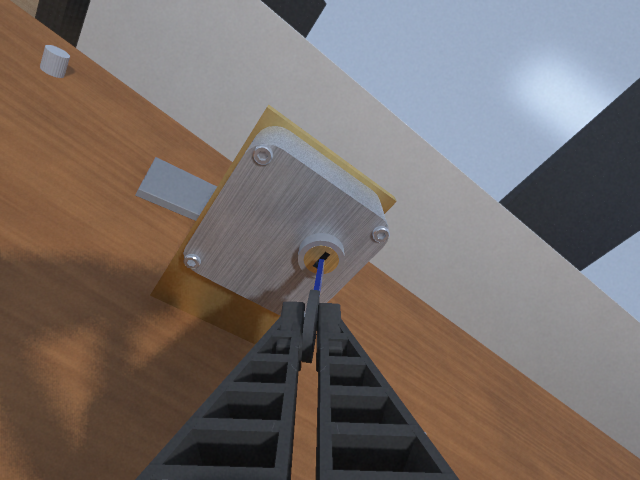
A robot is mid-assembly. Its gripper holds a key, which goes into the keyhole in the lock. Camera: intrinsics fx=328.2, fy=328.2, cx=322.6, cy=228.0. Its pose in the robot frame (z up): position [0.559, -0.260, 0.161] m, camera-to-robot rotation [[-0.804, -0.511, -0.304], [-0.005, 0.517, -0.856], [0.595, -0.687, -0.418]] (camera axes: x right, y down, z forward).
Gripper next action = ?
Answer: Swing the key's tail end 5° to the right, pivoting on its tip. Twist it 33° clockwise, as seen from its tail end. Then push it straight in.
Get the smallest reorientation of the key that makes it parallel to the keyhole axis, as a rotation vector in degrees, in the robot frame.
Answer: [2, 0, 5]
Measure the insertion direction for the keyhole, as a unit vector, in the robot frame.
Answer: [0.00, -1.00, 0.00]
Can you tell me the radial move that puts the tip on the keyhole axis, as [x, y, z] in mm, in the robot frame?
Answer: [0.2, 0.0, -0.2]
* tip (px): (321, 263)
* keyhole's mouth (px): (321, 260)
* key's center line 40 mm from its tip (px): (308, 343)
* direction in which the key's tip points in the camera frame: [0.10, -0.50, 0.86]
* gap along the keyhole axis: 2.2 mm
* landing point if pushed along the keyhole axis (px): (322, 260)
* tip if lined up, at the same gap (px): (321, 263)
